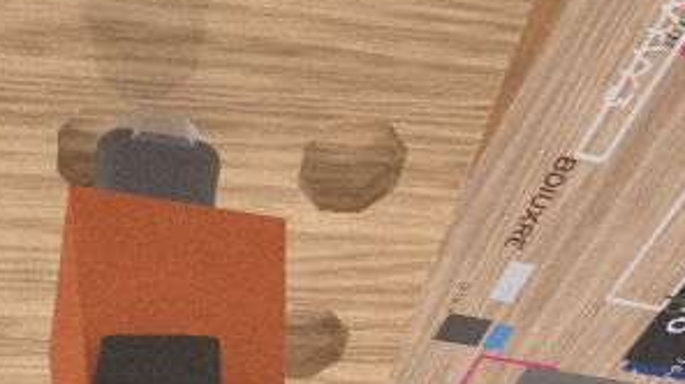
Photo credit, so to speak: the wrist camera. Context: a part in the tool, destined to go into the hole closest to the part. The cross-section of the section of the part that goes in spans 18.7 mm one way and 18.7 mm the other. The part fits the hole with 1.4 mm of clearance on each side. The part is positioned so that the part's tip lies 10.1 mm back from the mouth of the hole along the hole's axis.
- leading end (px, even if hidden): (154, 155)
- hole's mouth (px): (113, 154)
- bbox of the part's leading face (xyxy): [105, 107, 204, 200]
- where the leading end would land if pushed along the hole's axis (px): (149, 127)
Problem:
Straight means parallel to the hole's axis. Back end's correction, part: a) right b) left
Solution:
a
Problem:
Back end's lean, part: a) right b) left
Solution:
b
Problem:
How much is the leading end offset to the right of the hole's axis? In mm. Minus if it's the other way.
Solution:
7.8
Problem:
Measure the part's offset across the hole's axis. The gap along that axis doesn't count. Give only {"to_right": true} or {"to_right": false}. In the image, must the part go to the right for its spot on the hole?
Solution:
{"to_right": false}
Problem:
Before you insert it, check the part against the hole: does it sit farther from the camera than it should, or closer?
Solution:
Closer
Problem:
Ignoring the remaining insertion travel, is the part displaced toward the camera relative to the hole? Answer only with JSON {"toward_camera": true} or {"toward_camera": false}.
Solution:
{"toward_camera": true}
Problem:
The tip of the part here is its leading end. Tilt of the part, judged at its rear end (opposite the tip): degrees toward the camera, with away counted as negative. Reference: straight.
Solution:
4°
